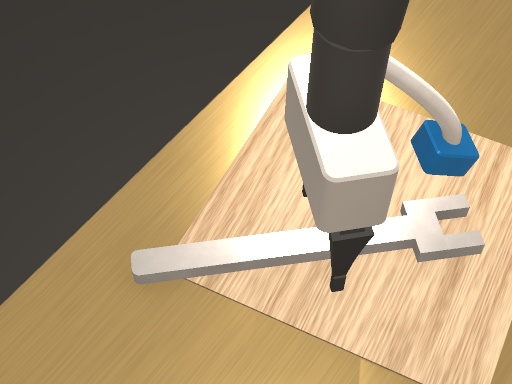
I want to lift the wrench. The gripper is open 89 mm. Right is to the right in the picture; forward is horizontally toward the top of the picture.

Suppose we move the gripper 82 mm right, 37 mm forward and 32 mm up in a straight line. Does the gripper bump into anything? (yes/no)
no
